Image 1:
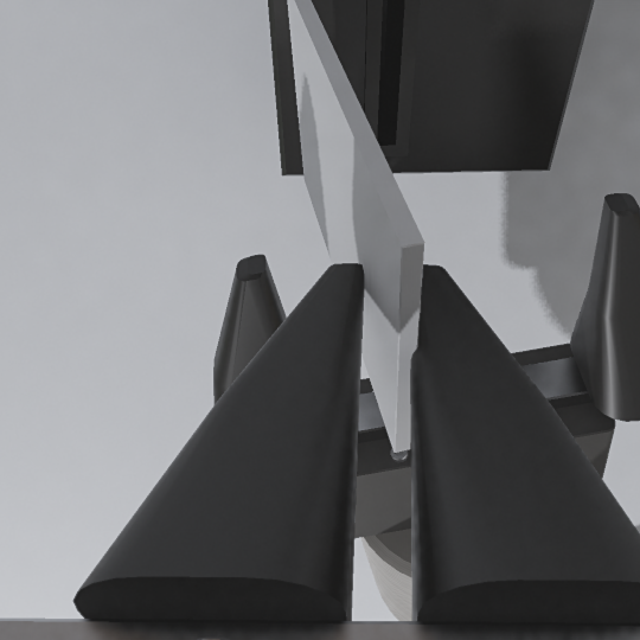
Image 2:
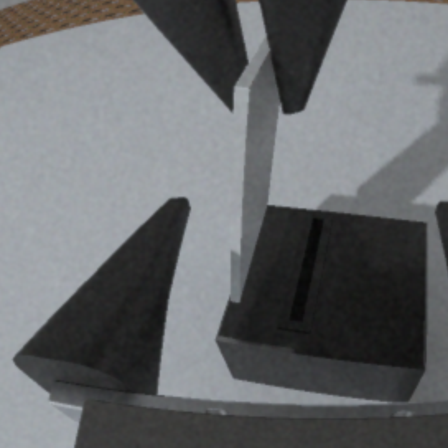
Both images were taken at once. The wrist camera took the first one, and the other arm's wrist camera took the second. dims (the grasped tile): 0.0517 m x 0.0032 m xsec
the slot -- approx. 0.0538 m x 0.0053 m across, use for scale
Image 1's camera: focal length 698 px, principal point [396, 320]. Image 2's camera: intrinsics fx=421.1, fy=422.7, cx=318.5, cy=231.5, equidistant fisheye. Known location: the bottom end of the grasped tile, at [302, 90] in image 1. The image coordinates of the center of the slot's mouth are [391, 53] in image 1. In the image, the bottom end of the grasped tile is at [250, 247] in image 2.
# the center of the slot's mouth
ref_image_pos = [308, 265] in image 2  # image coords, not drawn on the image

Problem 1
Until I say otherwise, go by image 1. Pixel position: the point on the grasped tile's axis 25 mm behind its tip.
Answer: [324, 149]
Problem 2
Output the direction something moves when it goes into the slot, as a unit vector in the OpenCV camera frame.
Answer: [-0.11, -0.74, 0.66]
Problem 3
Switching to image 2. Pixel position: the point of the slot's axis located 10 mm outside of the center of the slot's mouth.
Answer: [307, 249]
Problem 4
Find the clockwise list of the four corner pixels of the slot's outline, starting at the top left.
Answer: [312, 218], [324, 219], [302, 322], [288, 320]
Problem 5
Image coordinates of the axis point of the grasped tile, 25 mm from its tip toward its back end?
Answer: [253, 203]
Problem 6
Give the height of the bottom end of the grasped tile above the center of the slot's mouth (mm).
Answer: 11.4
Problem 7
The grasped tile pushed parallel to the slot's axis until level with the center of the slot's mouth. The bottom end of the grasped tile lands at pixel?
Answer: [254, 265]
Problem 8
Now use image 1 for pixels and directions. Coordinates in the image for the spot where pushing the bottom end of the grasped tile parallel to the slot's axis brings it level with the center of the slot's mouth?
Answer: [301, 66]
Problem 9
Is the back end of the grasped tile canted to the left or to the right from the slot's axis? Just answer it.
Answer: right
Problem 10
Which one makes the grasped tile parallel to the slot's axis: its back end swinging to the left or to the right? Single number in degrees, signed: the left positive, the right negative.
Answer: 10
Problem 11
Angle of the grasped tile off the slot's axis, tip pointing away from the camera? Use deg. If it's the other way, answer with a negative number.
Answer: -1
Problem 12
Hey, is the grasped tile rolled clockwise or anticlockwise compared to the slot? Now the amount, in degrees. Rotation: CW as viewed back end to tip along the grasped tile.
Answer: 2 degrees anticlockwise
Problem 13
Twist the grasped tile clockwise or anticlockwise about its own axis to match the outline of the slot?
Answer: clockwise
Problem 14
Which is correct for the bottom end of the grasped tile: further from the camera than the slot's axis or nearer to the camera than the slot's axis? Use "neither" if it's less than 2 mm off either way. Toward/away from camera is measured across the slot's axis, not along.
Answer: neither
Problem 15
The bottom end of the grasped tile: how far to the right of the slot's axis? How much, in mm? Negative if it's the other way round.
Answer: -22.5
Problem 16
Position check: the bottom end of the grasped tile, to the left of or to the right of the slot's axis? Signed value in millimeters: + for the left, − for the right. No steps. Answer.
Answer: 22.5
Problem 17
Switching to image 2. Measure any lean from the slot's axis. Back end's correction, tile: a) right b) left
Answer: b
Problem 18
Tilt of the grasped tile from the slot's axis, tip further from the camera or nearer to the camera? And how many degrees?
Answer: 3 degrees further
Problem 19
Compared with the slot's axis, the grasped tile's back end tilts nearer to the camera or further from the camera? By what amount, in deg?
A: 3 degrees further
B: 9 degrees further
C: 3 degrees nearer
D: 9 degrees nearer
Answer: C
